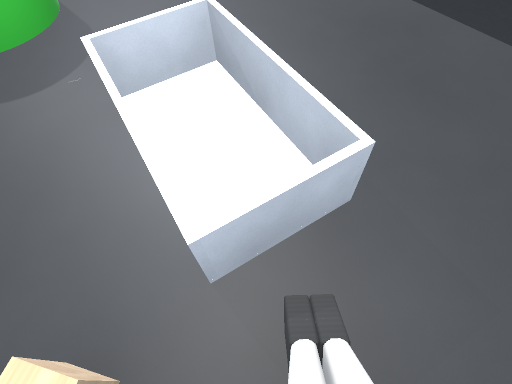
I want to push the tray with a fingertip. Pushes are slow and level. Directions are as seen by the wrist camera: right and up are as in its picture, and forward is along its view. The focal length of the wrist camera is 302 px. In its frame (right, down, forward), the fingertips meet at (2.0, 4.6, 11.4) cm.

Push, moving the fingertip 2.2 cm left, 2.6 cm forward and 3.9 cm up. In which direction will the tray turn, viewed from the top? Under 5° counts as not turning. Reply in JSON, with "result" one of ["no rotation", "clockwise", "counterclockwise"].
{"result": "no rotation"}

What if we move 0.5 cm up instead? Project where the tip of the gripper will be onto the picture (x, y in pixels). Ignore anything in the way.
(308, 300)
